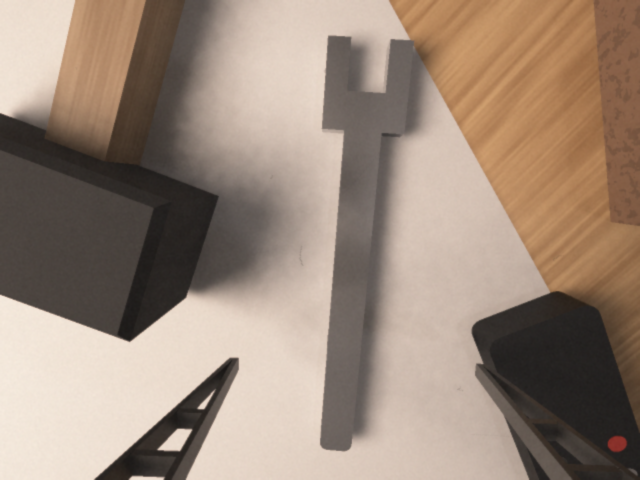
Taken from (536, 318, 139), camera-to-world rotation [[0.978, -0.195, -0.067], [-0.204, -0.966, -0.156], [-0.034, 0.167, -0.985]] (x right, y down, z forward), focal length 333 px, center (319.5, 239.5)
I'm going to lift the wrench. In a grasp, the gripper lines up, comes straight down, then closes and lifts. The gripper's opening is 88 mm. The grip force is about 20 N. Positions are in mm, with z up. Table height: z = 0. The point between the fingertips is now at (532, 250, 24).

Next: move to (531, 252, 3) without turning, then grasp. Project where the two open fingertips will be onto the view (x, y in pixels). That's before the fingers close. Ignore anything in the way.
(249, 334) and (452, 339)

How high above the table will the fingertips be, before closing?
3 mm

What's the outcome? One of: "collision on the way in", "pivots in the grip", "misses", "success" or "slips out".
success

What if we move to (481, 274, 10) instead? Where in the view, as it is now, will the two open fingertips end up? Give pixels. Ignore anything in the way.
(118, 314) and (328, 318)

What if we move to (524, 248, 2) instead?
(237, 344) and (436, 348)
